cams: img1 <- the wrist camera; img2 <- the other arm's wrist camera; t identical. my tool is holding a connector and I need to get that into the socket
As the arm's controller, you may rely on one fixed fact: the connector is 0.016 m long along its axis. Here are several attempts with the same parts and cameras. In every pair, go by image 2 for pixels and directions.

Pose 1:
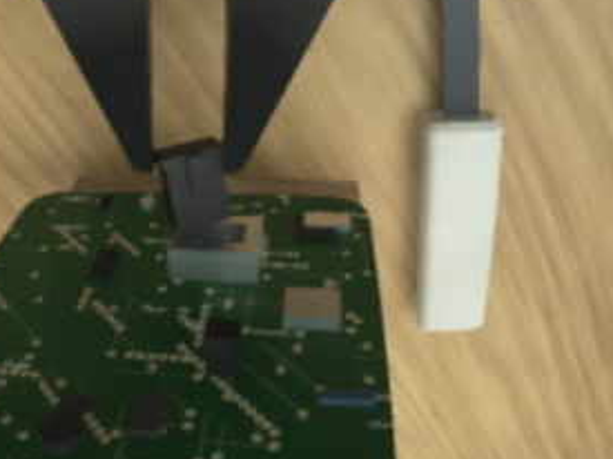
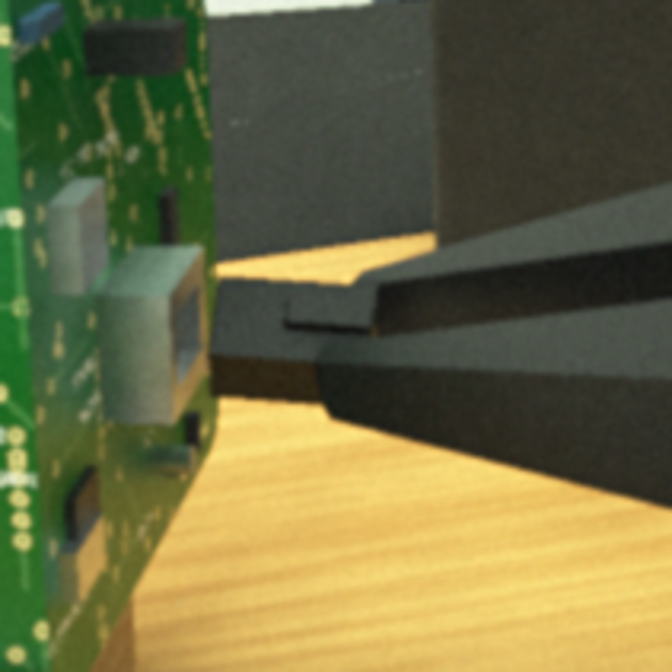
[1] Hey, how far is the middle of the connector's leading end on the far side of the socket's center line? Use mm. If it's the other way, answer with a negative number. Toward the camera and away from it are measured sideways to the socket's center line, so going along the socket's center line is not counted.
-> +3.9
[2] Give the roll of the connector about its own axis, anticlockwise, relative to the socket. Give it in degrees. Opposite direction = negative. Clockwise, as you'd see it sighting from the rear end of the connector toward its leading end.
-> +28.4
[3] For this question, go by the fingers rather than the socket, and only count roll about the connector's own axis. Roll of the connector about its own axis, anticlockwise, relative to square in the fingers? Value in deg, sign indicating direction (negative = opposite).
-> +18.2
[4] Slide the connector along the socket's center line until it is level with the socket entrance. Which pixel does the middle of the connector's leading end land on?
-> (196, 335)
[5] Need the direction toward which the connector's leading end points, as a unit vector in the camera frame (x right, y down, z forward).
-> [-0.96, -0.07, 0.27]
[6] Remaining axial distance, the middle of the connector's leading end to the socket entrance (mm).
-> 1.8 mm

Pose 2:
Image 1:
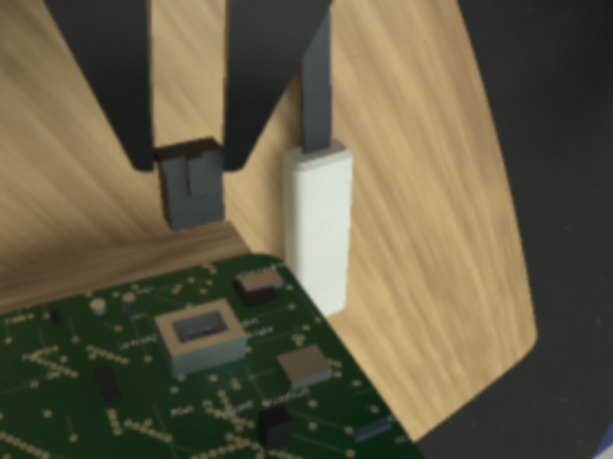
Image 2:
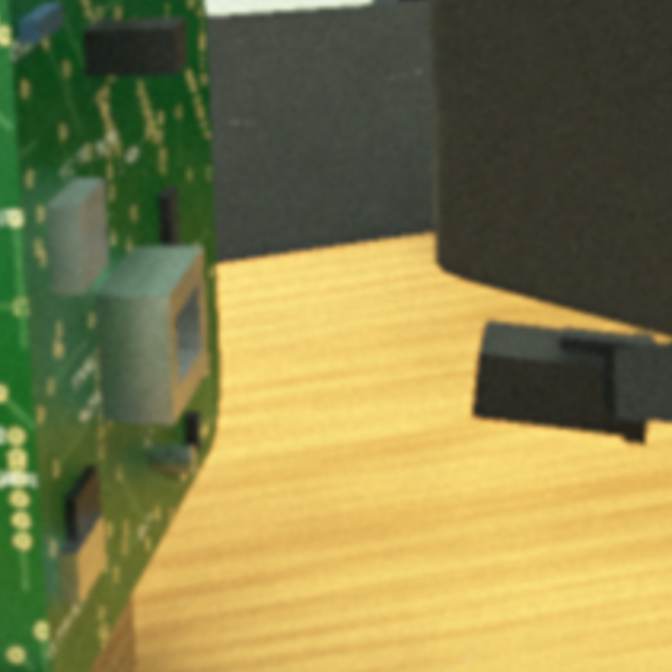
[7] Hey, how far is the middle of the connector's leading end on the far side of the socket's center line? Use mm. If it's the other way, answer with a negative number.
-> +0.8
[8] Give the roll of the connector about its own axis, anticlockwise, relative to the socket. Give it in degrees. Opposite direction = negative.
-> -0.7
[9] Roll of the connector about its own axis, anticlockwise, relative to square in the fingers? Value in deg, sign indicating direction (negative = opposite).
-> +18.4
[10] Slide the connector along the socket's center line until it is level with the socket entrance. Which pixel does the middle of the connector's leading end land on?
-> (189, 360)
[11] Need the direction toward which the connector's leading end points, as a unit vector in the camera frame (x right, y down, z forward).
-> [-0.94, -0.11, 0.32]
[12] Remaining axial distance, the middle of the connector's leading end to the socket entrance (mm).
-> 28.6 mm

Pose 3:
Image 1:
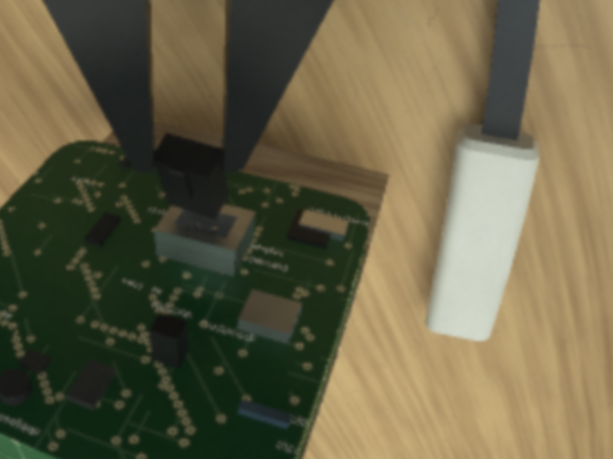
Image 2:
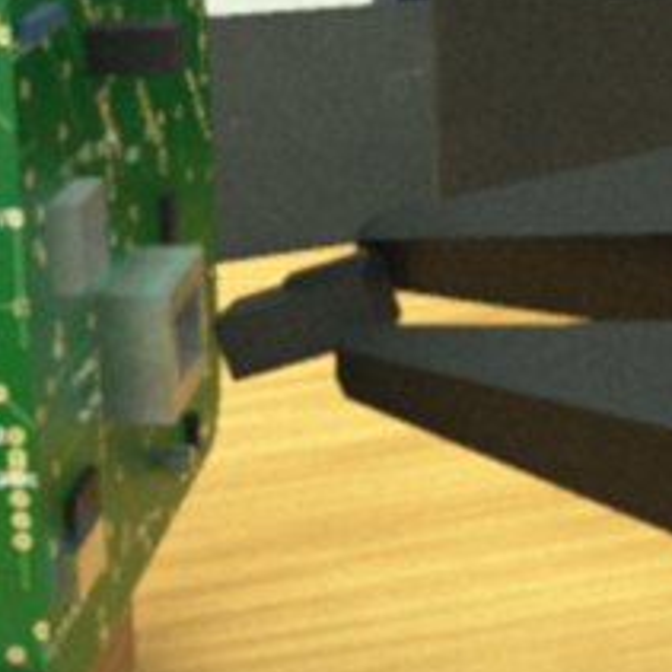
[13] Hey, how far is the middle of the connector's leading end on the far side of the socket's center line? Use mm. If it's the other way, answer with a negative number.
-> +2.5
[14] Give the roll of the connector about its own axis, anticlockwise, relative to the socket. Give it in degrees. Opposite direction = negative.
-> -4.6
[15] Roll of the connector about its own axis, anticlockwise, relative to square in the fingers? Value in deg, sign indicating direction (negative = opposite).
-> -25.9
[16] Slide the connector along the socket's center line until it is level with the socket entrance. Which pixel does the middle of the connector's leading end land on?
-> (193, 339)
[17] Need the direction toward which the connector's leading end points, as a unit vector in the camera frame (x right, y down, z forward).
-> [-0.85, 0.30, 0.43]
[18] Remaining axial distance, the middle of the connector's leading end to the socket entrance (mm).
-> 4.0 mm

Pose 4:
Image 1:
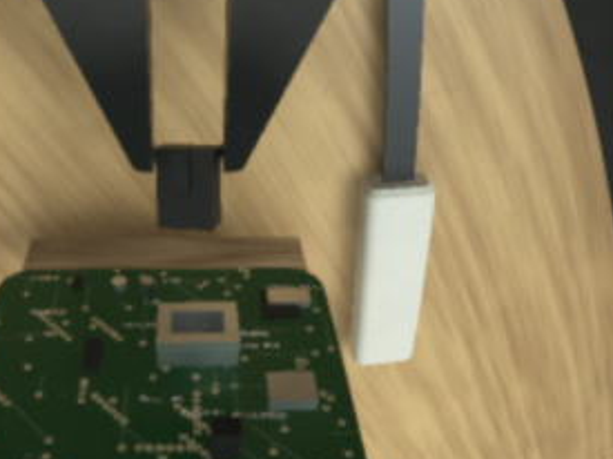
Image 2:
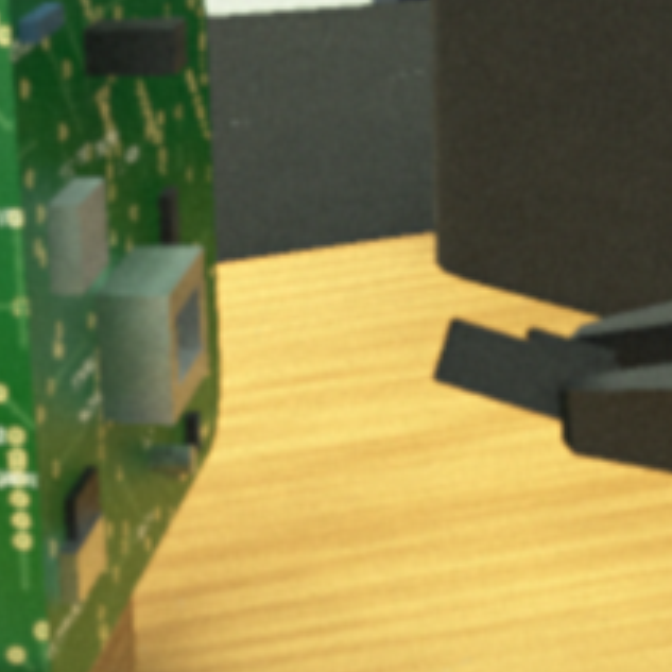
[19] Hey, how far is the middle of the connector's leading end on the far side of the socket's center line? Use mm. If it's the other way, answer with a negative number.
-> +2.0
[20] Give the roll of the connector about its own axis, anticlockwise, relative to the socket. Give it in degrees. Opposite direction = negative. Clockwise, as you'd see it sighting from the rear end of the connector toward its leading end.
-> -18.5
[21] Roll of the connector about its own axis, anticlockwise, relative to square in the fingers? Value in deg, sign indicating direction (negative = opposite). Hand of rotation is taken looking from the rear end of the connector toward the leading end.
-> -18.8
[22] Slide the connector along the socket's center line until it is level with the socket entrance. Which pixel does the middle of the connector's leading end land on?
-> (192, 342)
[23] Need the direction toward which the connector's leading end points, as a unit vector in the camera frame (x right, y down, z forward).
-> [-0.92, -0.30, 0.26]
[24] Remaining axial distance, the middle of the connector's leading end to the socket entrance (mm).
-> 25.0 mm
